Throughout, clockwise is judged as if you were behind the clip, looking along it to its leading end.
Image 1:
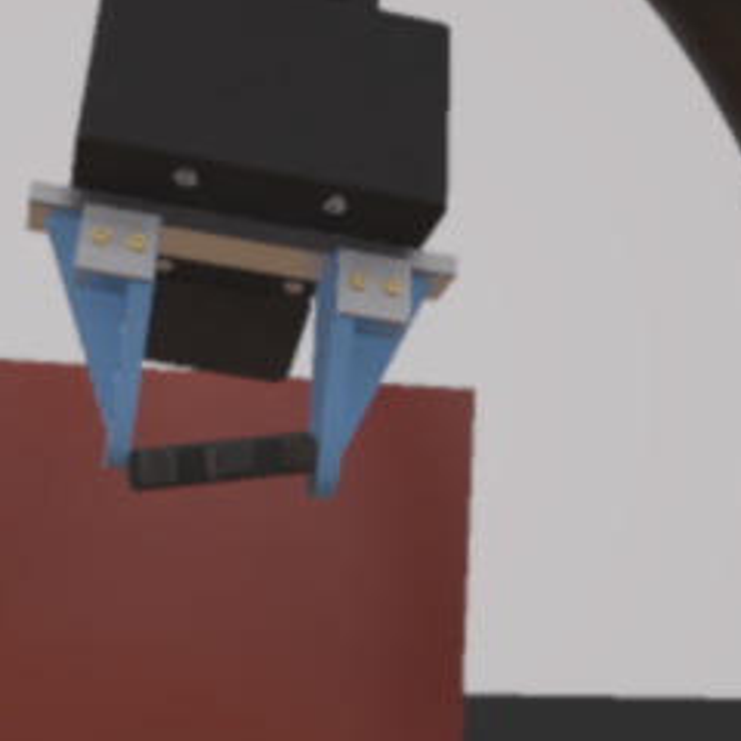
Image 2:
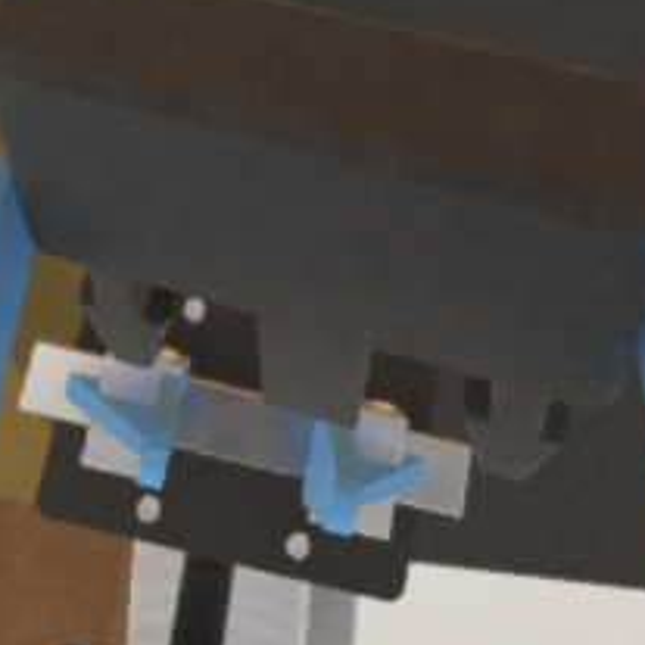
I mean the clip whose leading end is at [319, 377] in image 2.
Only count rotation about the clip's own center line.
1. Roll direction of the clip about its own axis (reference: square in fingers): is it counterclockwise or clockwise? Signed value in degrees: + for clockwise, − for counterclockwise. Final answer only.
15
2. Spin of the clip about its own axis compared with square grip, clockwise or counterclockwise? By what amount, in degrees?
clockwise, 15 degrees
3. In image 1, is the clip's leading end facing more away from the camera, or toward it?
toward
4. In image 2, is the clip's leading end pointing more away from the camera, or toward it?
away
